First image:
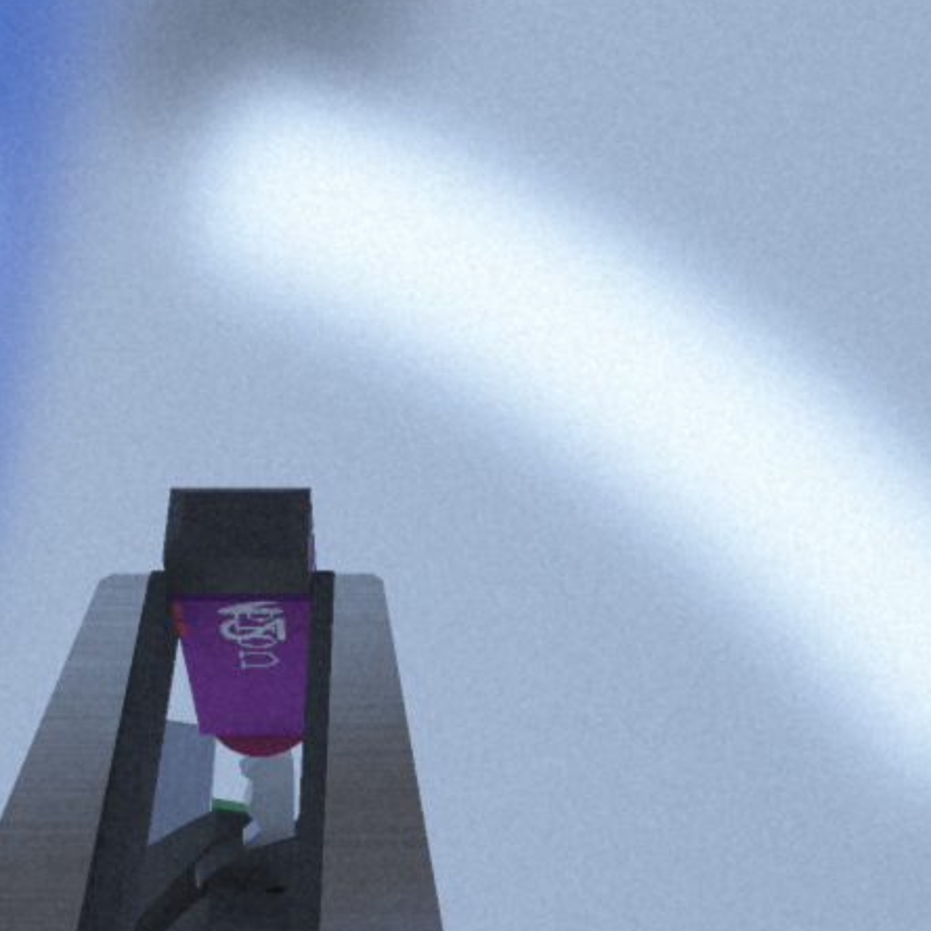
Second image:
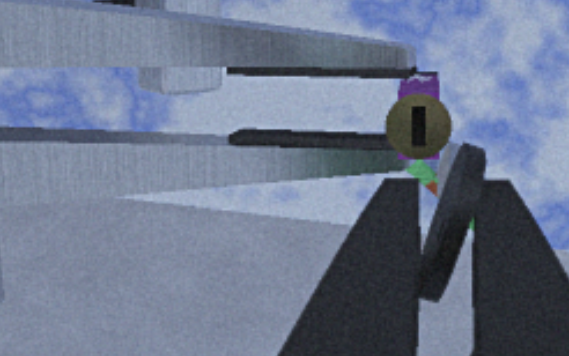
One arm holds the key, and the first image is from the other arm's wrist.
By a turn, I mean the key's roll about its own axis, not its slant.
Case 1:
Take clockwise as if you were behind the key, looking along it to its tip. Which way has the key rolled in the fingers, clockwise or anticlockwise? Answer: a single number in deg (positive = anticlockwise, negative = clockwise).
-19
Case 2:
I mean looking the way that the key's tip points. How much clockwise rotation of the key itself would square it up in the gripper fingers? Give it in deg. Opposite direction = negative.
-19
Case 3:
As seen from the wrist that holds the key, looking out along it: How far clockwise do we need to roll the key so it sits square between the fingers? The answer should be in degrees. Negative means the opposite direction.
-19
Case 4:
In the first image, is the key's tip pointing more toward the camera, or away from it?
Toward
